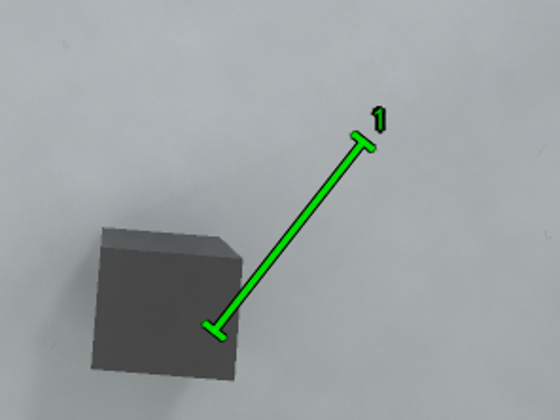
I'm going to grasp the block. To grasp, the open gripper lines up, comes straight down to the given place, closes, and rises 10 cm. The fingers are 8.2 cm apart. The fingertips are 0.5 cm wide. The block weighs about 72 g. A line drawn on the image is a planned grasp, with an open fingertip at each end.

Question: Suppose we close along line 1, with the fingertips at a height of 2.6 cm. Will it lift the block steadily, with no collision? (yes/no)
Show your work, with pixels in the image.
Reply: Open fingertips: (214, 330) and (363, 141)
Way in: a finger hits the block at (217, 366).
Answer: no
